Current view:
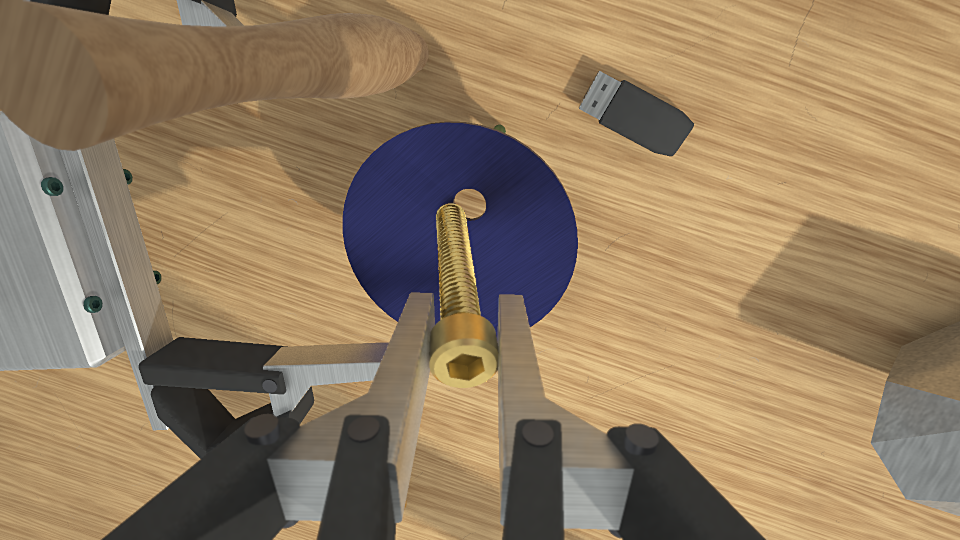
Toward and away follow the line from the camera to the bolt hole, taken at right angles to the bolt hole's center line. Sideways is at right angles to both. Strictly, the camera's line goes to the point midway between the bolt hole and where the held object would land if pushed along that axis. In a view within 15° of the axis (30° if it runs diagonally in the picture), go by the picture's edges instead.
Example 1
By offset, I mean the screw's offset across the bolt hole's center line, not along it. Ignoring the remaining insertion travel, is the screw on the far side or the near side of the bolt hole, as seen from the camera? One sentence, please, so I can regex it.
It is on the far side.
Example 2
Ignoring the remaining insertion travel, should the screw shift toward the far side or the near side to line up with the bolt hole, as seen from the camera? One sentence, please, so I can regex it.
It should shift toward the near side.
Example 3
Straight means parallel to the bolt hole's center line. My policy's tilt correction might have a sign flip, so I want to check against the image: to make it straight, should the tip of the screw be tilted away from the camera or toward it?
The tip should be tilted away from the camera.
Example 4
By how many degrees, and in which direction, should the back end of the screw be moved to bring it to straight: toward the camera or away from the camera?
2°, toward the camera
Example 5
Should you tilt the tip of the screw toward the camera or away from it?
away
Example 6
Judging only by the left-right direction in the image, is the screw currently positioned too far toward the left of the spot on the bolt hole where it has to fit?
Yes
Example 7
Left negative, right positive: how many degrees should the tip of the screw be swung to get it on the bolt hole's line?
17°
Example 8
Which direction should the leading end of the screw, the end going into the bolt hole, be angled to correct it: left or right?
right
